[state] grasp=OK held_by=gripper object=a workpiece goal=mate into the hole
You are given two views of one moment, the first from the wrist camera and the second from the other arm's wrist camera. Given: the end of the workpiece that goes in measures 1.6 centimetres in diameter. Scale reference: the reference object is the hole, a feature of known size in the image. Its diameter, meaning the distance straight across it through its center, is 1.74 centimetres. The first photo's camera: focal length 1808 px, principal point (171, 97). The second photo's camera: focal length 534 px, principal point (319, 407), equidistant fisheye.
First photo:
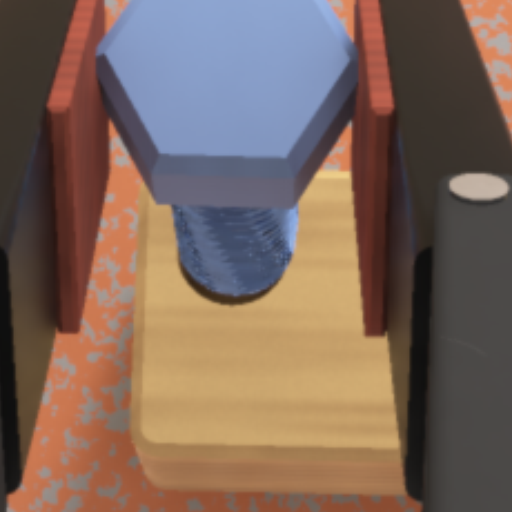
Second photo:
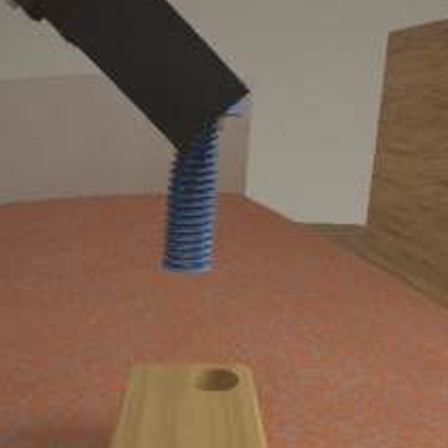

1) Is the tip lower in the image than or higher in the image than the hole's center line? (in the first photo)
Lower

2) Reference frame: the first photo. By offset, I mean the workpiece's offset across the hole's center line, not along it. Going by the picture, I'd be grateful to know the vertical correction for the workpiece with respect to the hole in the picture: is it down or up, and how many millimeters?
Up, 9.7 mm

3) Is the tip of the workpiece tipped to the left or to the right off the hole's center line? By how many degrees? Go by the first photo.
0°

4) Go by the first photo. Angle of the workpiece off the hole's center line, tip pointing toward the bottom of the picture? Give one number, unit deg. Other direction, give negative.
3
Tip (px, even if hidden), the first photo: (236, 240)
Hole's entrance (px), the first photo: (232, 250)
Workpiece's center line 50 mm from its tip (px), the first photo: (228, 92)
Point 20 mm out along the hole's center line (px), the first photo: (230, 213)
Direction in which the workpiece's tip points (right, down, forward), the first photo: [0.05, 0.39, 0.92]
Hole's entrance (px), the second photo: (214, 379)
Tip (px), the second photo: (185, 267)
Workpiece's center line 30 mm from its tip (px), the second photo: (193, 172)
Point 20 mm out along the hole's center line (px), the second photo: (214, 325)
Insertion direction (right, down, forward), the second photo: [-0.10, 0.87, 0.48]
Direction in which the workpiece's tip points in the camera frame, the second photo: [-0.14, 0.88, 0.46]
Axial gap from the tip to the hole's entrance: 40.2 mm
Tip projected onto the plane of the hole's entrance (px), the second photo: (186, 381)
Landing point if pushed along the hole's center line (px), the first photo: (239, 312)

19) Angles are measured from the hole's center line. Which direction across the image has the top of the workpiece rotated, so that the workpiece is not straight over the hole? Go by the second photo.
Right

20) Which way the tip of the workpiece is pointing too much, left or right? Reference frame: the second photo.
It points too much to the left.
